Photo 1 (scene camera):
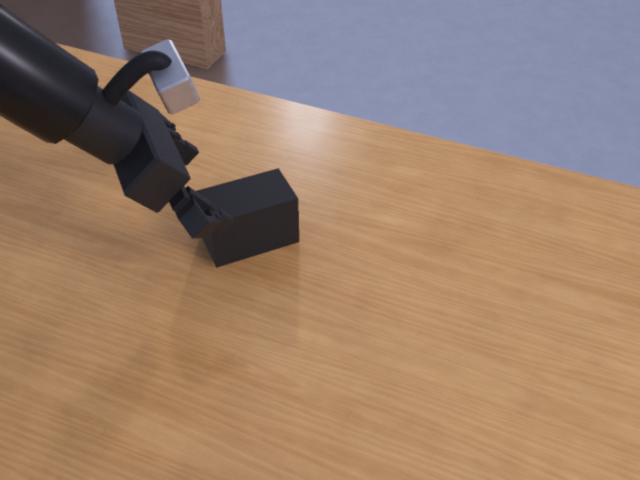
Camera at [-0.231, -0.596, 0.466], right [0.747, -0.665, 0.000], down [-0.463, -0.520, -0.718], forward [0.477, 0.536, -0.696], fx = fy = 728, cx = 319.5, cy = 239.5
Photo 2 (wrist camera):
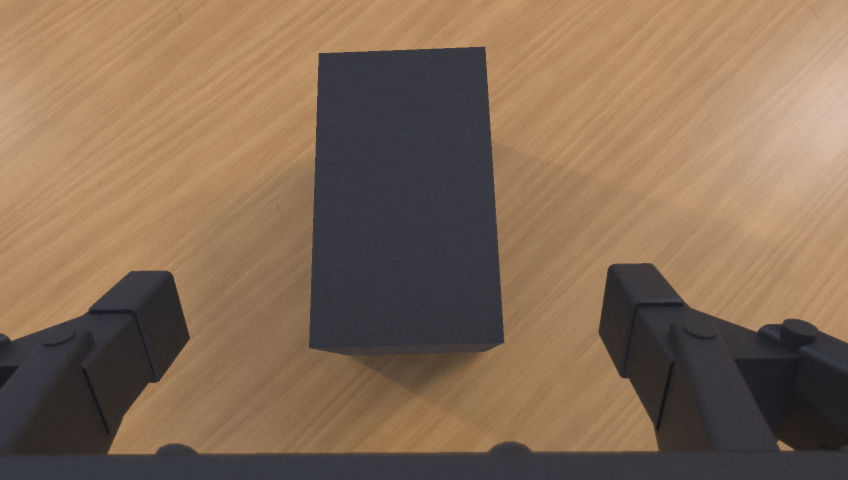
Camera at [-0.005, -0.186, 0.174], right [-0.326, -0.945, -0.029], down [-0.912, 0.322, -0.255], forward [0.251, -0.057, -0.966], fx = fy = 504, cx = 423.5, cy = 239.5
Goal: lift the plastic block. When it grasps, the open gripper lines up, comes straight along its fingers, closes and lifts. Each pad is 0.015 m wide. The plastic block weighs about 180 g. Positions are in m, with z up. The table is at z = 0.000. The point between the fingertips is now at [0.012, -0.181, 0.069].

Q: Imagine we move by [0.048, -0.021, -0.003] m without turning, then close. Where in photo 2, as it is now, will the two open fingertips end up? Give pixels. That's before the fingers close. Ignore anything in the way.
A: [230, 92] and [595, 83]

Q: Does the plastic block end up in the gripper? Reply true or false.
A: false
